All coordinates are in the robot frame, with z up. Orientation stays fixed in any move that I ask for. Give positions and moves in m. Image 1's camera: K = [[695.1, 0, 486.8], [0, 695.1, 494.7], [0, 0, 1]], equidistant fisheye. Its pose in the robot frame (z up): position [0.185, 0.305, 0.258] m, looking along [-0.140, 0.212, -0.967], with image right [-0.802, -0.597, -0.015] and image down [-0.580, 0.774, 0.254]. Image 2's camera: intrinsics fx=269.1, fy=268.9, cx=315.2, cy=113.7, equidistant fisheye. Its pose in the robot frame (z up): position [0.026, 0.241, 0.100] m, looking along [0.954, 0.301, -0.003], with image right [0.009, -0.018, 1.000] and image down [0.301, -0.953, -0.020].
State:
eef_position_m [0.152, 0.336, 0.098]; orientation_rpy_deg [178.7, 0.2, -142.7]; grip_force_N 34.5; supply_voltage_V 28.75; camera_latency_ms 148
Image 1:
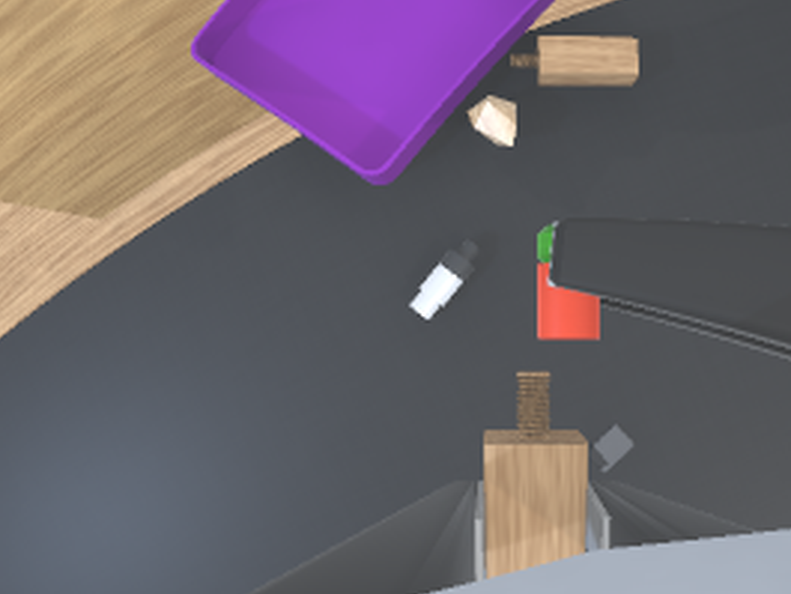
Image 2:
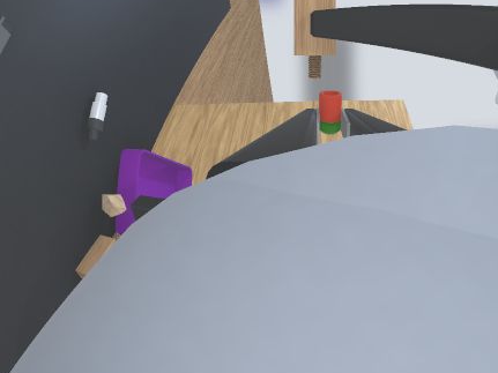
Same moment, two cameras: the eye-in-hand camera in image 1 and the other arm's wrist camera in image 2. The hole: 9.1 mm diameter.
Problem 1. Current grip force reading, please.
34.5 N

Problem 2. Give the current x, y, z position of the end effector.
[0.152, 0.336, 0.098]
